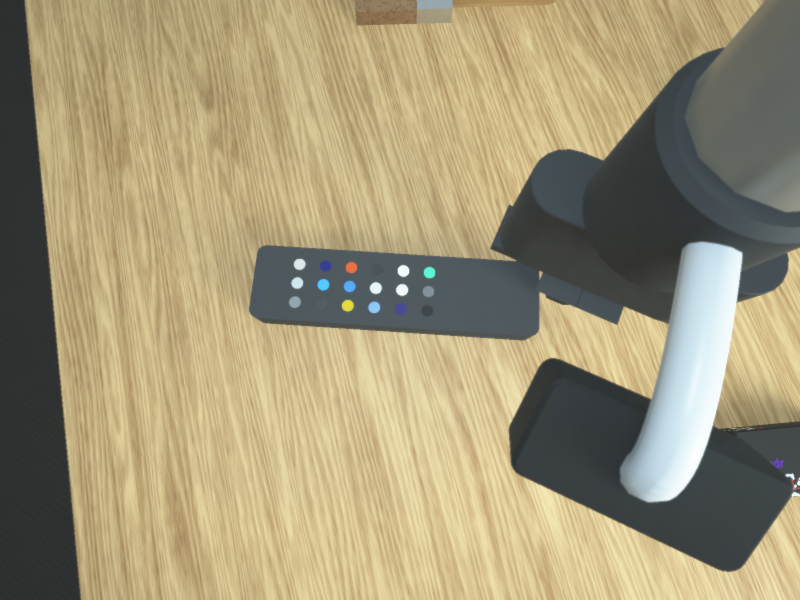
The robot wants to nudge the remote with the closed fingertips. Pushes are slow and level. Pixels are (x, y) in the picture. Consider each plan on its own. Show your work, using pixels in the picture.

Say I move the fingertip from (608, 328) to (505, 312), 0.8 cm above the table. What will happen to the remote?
Center of mass: (395, 293)
Looking along the push, its line passes 0.1 cm left of the center of mass.
That leaves almost no lever to turn it.
Answer: It slides along with almost no turn.

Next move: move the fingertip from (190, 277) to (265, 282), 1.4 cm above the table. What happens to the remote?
Center of mass: (395, 293)
The line of the push goes through the center of mass.
That leaves almost no lever to turn it.
Answer: It slides along with almost no turn.

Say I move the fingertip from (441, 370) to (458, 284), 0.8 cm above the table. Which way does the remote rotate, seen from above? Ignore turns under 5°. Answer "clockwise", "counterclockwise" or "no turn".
Center of mass: (395, 293)
Looking along the push, its line passes 3.8 cm right of the center of mass.
Pushing on the right turns it counterclockwise.
Answer: counterclockwise

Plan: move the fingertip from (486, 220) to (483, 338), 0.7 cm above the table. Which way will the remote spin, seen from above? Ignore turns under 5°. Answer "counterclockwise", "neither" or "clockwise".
Center of mass: (395, 293)
Looking along the push, its line passes 5.6 cm left of the center of mass.
Pushing on the left turns it clockwise.
Answer: clockwise

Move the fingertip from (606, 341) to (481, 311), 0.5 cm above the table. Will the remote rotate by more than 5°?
Center of mass: (395, 293)
Looking along the push, its line passes 0.3 cm right of the center of mass.
That leaves almost no lever to turn it.
Answer: No.
